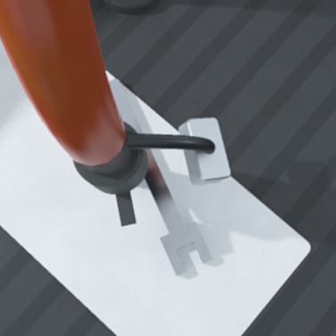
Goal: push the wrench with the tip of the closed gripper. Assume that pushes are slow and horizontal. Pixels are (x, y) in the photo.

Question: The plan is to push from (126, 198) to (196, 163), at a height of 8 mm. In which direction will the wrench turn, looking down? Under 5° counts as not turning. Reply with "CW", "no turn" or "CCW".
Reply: CCW
